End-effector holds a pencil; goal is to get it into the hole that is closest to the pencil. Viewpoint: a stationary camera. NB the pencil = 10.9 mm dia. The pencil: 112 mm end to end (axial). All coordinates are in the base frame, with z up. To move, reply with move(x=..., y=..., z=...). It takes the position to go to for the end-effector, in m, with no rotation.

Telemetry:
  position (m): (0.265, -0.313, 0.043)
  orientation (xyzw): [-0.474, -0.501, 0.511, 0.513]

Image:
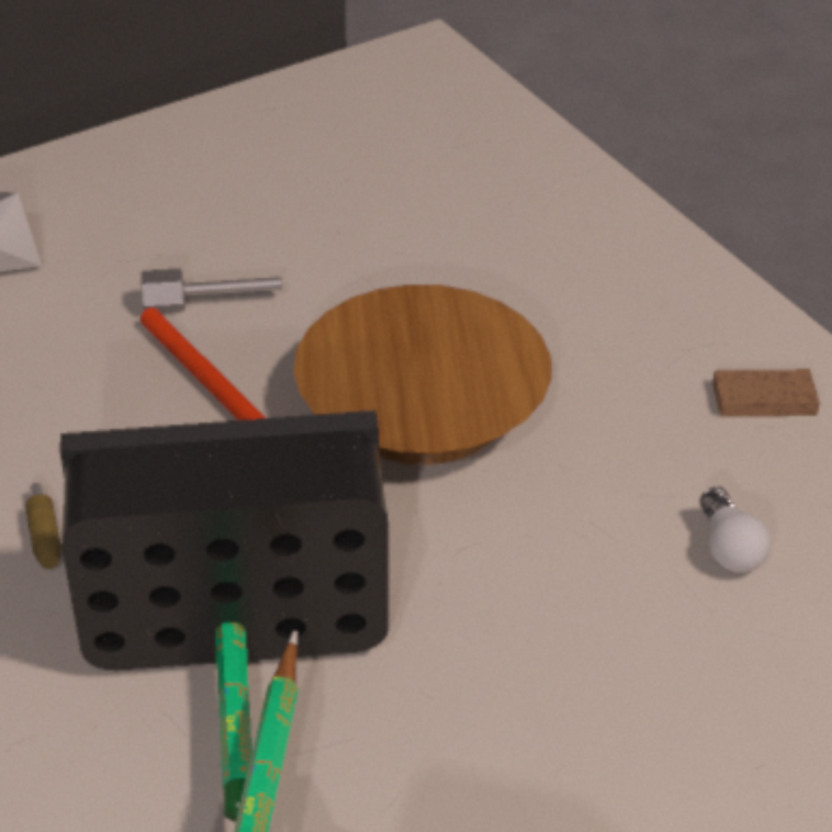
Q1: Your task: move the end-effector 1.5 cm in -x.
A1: move(x=0.250, y=-0.313, z=0.043)
